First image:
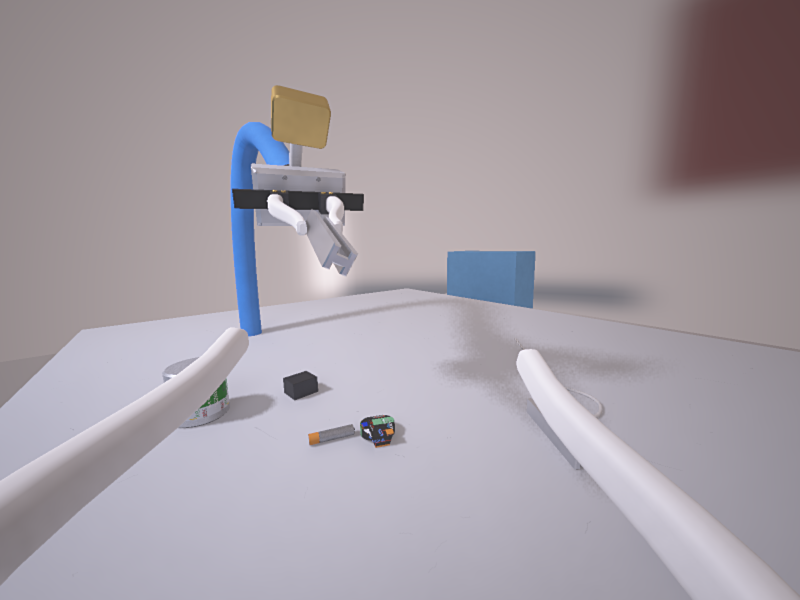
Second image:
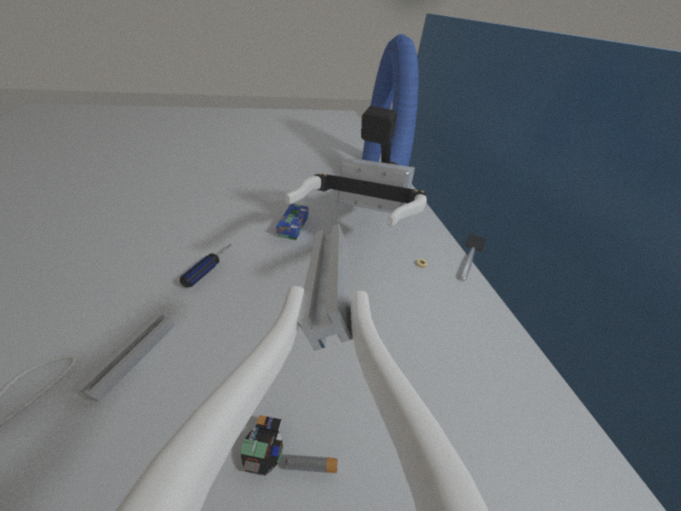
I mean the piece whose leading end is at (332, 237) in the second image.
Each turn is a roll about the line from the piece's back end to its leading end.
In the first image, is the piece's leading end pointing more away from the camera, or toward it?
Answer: toward
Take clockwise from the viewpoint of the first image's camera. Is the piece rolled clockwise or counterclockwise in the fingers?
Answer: clockwise
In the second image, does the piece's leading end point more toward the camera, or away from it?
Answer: away
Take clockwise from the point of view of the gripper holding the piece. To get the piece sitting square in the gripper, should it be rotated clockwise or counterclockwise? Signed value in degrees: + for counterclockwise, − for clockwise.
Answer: -26
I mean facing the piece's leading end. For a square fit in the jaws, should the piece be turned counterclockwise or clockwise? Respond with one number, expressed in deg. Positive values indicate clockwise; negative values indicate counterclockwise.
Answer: -26
